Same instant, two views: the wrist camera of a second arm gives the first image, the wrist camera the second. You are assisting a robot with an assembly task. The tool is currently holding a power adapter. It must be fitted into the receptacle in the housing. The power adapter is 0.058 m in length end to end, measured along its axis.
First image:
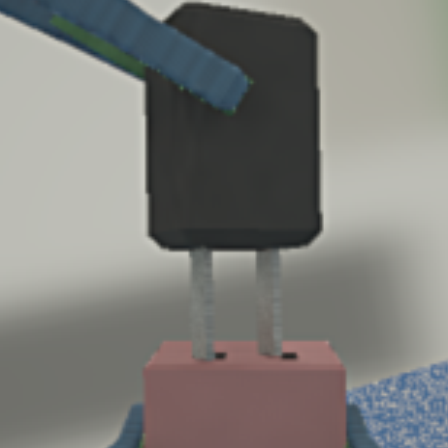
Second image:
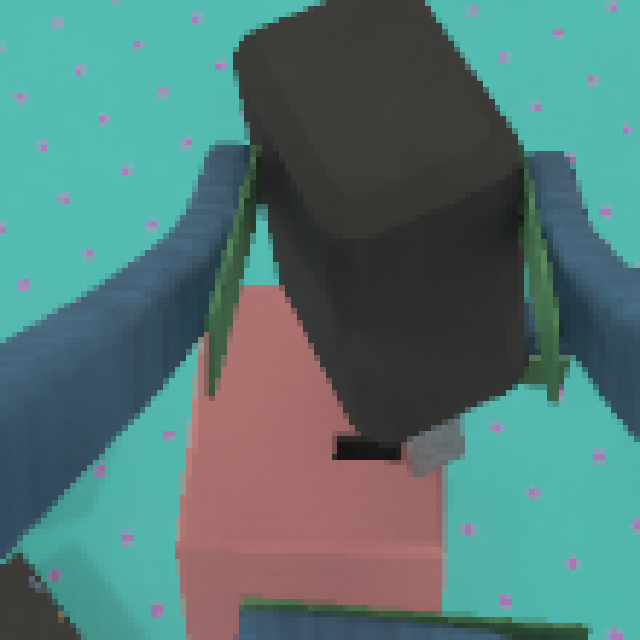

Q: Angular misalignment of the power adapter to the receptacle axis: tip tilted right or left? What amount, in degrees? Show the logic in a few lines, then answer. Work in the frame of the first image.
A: Tip at [237, 358]
50 mm back along its center line: [231, 70]
If it were straight, that would be at [237, 64]
The difference has a component of 7.1 px left
At about 5.87 px/mm, that's 7.1 / 5.87 = 1.2 mm
Its tail end leans asin(1.2 / 50) = 1° that way, so its tip points right
Answer: Right, 1°
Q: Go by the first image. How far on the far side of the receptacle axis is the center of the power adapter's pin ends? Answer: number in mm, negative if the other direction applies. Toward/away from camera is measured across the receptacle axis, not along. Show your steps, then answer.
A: The first image: tip at [237, 358], receptacle at [253, 356]
The second image: tip at [413, 417], receptacle at [370, 397]
Let g be the gap along the axis, d the offset away from the first image's camera, and s the offset to the right in the first image
s ≈ -2.8 mm
In the first image it looks -0.3 mm out along the axis: 0.99 g + 0.16 d = -0.3
In the second image it looks 4.9 mm across the axis (right is positive): -1.0 d + 0.02 s = 4.9
Solving: g = 0.5 mm, d = -5.0 mm
Answer: -5.0
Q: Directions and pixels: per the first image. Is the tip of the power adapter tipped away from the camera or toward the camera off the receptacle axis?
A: Toward
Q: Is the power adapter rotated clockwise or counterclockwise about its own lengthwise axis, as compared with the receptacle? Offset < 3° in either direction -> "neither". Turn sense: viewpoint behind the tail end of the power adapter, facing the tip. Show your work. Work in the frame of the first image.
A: Across its tip, its midline runs from [198, 360] to [273, 356]
Matched to the receptacle, that would run from [195, 359] to [278, 357]
So it's rolled about 26° counterclockwise
Answer: Counterclockwise
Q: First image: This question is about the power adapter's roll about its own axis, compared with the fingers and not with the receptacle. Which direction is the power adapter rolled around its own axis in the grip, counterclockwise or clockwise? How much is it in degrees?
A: Counterclockwise, 26°
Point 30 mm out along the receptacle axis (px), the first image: [253, 188]
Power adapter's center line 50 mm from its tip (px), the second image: [376, 141]
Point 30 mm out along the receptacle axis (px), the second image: [371, 238]
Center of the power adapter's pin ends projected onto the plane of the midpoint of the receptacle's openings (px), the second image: [413, 420]
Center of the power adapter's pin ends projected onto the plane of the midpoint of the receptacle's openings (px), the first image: [237, 361]
